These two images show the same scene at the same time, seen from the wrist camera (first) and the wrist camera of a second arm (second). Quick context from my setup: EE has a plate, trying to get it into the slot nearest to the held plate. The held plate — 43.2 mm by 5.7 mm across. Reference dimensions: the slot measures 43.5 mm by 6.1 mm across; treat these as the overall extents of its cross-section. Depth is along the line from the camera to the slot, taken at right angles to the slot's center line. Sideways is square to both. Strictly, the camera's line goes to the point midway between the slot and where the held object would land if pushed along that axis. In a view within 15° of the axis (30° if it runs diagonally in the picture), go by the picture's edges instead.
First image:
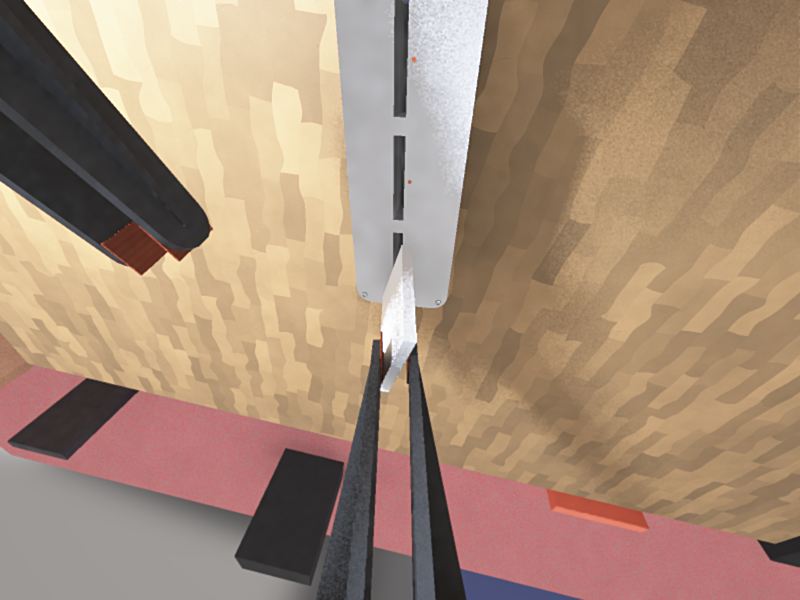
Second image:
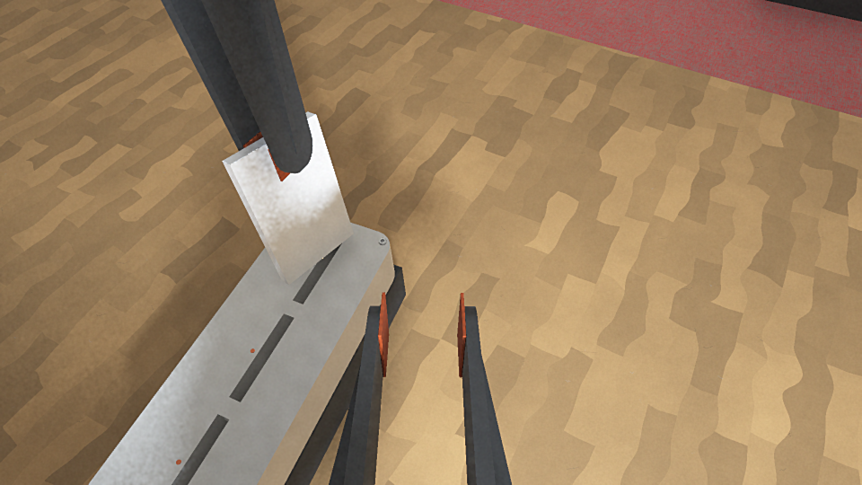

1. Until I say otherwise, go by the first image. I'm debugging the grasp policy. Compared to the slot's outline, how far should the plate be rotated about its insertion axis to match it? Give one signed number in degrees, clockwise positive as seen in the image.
-17°

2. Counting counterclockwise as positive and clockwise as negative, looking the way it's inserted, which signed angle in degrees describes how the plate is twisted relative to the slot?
-17°

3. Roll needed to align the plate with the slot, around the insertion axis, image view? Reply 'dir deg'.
ccw 17

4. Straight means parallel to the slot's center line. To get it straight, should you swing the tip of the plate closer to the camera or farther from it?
farther

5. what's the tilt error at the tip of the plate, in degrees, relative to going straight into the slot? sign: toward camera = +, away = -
+5°

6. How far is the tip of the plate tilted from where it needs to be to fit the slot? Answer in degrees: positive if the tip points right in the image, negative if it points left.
-11°

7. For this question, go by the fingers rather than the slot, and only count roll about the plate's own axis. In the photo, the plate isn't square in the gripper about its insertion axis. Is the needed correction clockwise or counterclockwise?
Counterclockwise

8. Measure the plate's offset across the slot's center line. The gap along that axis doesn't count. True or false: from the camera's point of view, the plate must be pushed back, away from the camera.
False

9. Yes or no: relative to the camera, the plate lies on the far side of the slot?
Yes

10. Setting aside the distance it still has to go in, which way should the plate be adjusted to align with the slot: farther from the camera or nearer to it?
Nearer
